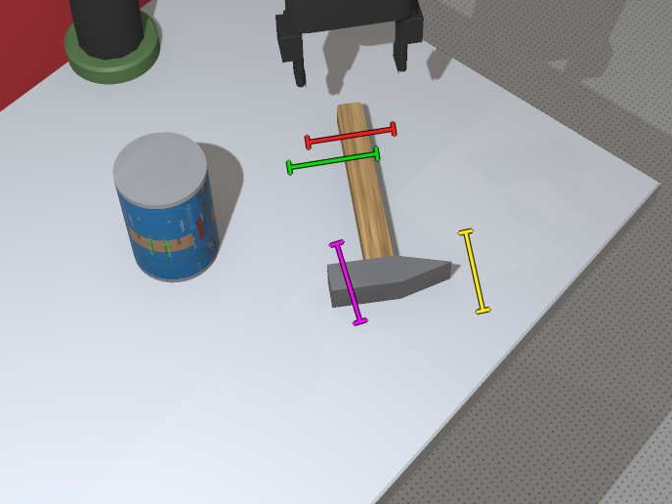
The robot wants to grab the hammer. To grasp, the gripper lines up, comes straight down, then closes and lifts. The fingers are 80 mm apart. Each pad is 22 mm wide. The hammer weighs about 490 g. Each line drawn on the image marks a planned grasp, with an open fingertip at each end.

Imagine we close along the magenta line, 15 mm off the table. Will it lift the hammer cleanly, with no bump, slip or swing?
Yes.
